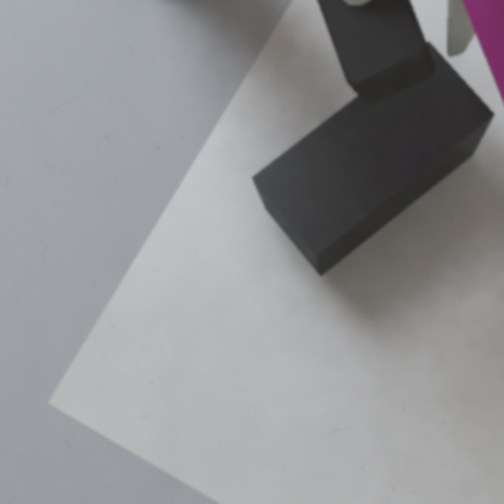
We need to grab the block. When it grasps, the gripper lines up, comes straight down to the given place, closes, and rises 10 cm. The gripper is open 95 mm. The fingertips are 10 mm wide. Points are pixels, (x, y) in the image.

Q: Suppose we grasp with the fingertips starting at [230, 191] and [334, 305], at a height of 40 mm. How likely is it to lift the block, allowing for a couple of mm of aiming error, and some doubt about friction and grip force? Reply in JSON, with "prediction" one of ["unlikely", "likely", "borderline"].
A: {"prediction": "unlikely"}
